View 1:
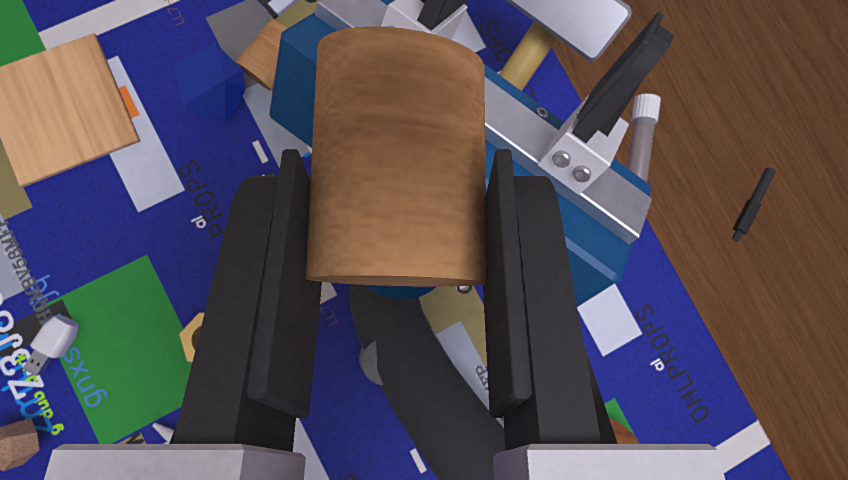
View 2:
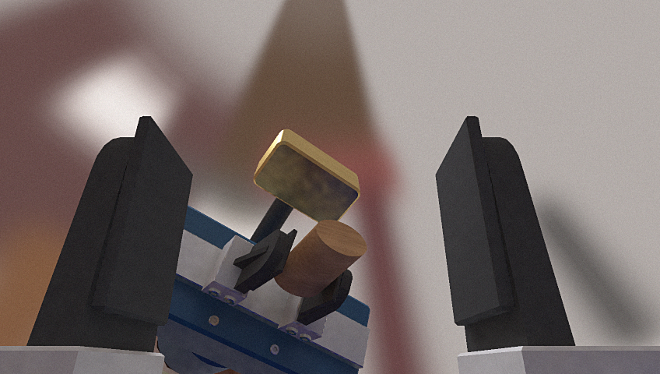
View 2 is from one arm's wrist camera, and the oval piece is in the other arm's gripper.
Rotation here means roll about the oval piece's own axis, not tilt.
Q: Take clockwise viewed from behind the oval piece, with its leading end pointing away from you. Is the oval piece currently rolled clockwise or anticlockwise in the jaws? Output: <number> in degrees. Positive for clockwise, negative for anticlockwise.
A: 19
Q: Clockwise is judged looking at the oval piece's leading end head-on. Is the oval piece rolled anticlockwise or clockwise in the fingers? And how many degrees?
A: anticlockwise, 19°
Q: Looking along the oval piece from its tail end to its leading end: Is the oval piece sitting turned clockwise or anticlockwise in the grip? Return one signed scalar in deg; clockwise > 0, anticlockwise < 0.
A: 19
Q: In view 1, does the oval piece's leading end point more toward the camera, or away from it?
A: away
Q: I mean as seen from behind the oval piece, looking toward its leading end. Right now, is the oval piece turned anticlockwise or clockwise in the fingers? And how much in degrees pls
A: clockwise, 19°
